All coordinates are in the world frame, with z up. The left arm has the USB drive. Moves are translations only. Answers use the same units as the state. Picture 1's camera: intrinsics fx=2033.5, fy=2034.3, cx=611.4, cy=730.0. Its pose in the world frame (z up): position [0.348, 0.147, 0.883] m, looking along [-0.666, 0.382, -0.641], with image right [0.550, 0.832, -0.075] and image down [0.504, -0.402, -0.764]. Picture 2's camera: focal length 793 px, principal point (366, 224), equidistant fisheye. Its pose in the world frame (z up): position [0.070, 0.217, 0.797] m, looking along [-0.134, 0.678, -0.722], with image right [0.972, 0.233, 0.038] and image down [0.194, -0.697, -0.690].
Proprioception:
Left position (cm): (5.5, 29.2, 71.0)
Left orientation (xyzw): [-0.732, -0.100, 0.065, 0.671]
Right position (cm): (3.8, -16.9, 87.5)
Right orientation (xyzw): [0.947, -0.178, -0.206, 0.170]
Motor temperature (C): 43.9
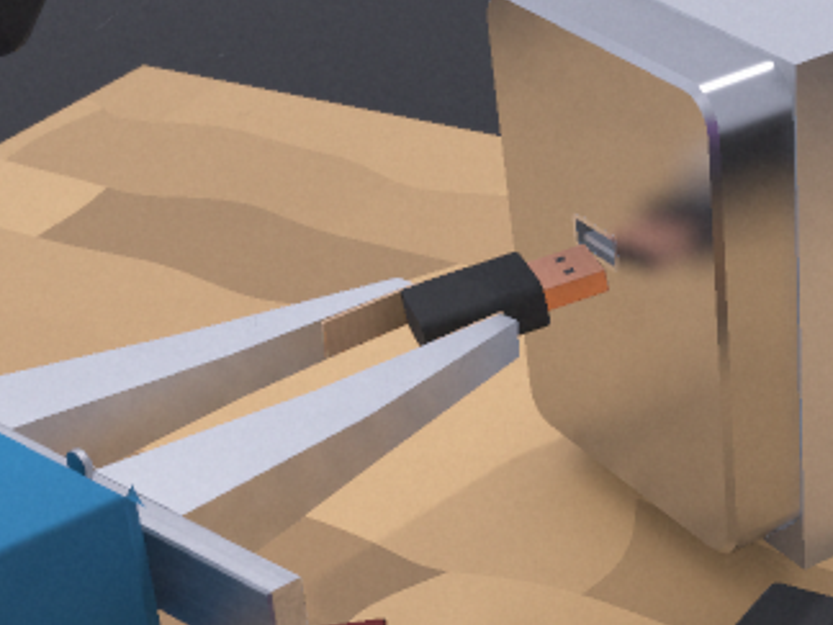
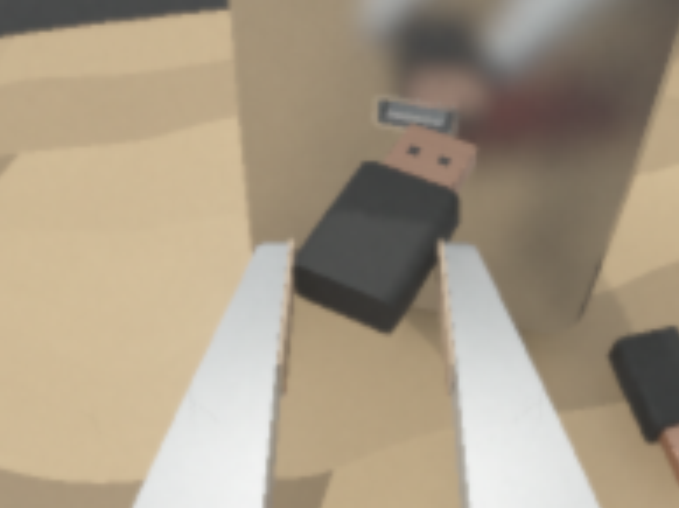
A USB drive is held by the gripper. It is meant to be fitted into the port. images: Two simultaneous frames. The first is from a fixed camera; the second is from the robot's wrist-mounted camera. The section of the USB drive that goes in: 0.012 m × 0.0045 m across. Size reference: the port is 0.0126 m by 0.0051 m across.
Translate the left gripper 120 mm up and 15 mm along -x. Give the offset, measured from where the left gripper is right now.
(-1.5, 0.0, 12.0)
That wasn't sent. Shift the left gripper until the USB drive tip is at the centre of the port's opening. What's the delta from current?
(-0.6, 0.3, 0.2)
